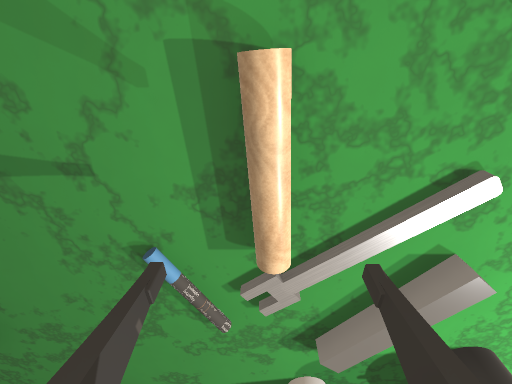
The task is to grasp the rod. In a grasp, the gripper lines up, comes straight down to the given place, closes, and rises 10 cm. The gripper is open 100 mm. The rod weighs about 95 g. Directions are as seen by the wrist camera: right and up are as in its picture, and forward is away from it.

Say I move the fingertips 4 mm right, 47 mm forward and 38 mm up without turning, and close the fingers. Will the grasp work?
No
